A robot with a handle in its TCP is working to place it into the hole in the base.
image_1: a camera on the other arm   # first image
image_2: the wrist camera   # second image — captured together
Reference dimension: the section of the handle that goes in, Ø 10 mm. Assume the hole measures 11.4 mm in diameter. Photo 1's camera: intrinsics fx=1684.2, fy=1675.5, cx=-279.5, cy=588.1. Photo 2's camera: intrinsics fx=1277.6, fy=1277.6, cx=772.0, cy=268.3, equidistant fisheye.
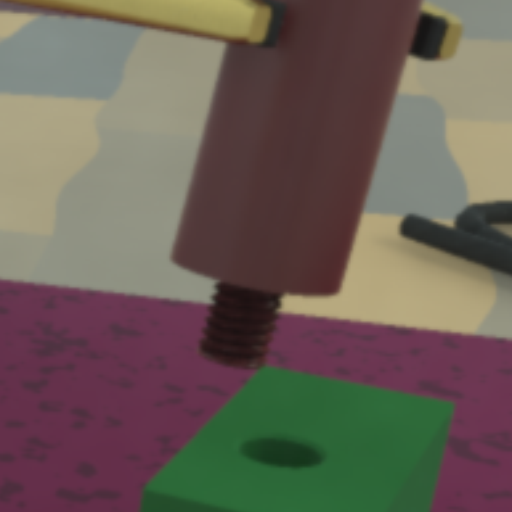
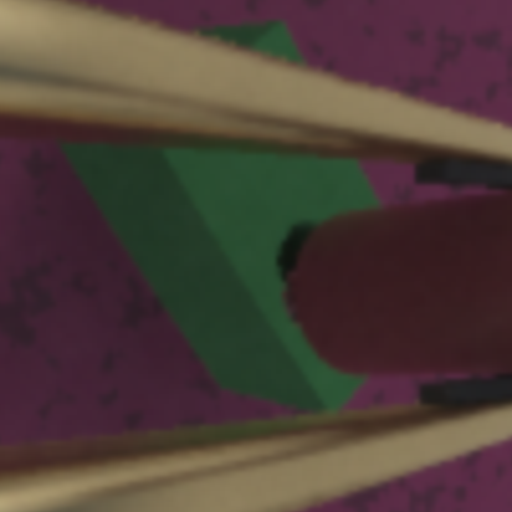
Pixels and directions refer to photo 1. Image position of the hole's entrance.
(280, 449)

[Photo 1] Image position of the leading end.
(230, 359)

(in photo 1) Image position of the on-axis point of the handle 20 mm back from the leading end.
(269, 218)

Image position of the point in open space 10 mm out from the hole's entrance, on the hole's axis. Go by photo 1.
(293, 383)

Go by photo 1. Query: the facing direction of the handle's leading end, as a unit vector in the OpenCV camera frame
[-0.14, 0.91, 0.40]

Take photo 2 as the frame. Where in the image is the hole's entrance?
(308, 259)

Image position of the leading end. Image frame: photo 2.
(307, 296)

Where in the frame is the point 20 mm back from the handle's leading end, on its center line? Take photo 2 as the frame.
(393, 290)

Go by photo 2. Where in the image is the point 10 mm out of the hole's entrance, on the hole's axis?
(347, 264)

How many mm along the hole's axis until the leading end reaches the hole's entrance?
11.0 mm

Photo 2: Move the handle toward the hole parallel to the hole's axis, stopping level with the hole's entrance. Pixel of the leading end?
(264, 289)

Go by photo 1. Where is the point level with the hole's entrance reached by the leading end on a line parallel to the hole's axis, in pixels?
(218, 431)

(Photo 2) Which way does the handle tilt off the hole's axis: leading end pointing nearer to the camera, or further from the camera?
Further

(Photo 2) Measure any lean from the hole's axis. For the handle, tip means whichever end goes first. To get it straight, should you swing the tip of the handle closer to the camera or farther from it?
closer

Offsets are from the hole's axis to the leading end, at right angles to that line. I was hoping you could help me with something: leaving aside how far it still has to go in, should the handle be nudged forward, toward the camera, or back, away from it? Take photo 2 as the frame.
back

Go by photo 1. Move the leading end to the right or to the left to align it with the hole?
Right

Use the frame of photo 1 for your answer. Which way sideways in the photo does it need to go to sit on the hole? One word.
right

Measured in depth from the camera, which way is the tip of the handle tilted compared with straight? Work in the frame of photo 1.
Toward the camera
